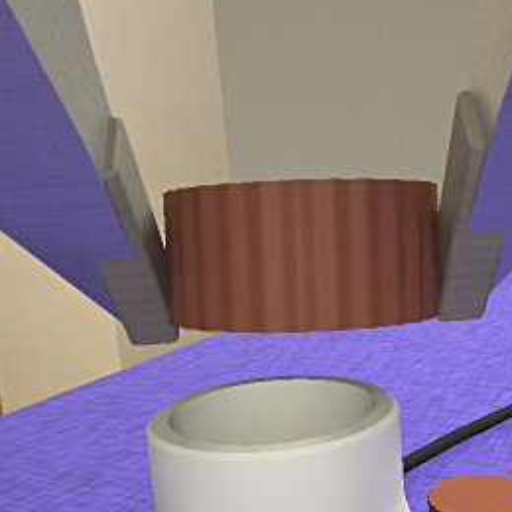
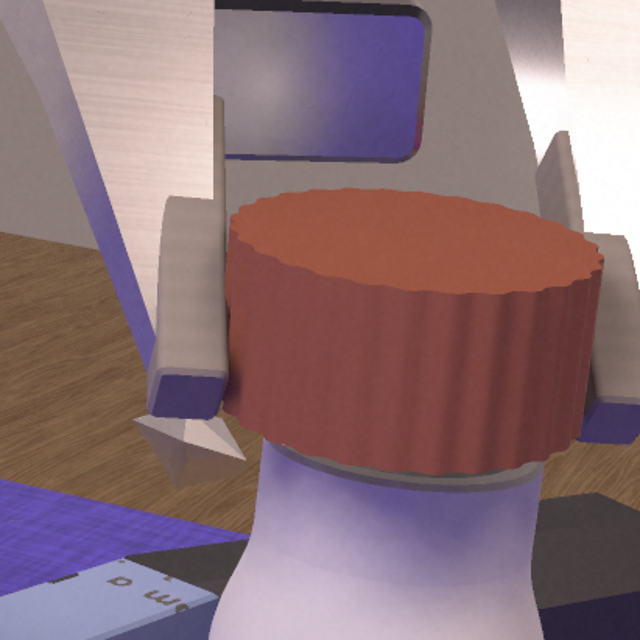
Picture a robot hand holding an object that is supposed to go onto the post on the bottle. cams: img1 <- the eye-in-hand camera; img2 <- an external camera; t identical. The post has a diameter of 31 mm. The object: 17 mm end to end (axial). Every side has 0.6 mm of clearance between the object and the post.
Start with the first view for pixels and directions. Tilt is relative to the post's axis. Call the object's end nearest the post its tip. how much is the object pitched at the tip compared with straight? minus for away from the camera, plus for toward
+5°
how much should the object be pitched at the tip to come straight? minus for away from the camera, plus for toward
-5°
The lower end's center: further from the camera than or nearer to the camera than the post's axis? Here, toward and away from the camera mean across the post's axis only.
further
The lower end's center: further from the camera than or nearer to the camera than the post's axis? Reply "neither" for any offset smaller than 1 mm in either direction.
further
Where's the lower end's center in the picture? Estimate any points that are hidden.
(305, 316)
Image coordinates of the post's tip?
(272, 408)
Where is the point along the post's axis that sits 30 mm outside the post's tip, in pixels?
(250, 159)
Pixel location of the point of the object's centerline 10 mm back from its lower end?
(302, 244)
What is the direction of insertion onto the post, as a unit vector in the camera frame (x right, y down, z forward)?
[0.07, 0.98, 0.20]
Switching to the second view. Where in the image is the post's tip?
(405, 441)
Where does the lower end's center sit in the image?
(399, 401)
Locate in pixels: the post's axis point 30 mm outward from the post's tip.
(439, 173)
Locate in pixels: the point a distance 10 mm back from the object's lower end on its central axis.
(409, 307)
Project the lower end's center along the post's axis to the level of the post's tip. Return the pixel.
(389, 480)
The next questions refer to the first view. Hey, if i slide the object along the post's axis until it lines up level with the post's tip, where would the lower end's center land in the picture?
(309, 374)
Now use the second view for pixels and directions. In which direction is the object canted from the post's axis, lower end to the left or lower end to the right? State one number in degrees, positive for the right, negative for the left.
1
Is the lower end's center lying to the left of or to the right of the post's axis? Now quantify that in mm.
1.1 mm left
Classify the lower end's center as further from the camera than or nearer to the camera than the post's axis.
nearer
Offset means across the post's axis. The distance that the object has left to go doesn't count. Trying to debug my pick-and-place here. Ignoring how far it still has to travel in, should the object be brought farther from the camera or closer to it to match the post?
Farther
